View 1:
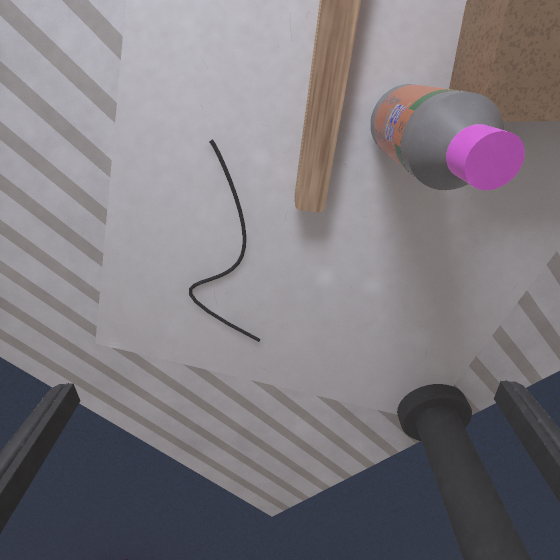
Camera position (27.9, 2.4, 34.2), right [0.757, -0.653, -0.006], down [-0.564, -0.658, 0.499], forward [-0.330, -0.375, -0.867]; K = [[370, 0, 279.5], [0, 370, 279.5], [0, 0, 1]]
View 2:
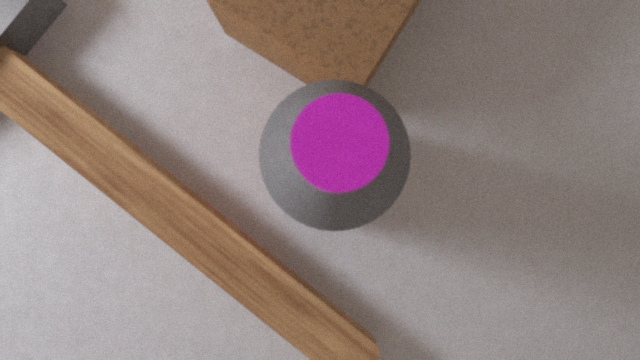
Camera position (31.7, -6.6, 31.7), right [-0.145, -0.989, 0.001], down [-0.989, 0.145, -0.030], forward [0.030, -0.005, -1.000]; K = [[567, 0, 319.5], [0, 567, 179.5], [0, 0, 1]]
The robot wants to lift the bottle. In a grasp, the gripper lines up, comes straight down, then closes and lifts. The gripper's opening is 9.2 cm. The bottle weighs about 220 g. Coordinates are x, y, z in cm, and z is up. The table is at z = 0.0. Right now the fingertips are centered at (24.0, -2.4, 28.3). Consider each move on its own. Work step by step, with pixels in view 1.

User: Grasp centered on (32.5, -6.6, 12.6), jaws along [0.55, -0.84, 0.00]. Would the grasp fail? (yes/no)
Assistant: Open fingertips: (373, 121) and (522, 168)
Their height above the table: 12.6 cm
Way in: clear.
The fingers overlap it by 3.1 cm from their tips.
Width at the pads: 3.7 cm
Once gripped, the pads press on it about 30° from head-on.
Weight: about 220 g
Center of mass: (429, 132), 0.1 cm horizontally from the middle of where it's gripped
The pads can hold that.
Answer: no

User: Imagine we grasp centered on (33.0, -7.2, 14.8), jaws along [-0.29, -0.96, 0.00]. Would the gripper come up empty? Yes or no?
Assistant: Open fingertips: (466, 59) and (495, 233)
Their height above the table: 14.8 cm
Way in: clear.
The fingers overlap it by 0.9 cm from their tips.
Width at the pads: 2.7 cm
Once gripped, the pads press on it head-on.
Weight: about 220 g
Center of mass: (429, 132), 0.1 cm horizontally from the middle of where it's gripped
The pads can hold that.
Answer: No

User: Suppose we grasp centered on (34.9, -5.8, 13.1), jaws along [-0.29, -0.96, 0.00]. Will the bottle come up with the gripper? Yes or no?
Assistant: Open fingertips: (474, 1) and (501, 184)
Their height above the table: 13.1 cm
Way in: clear.
The fingers overlap it by 2.6 cm from their tips.
They only catch its edge, so the first finger pushes it aside.
Answer: No
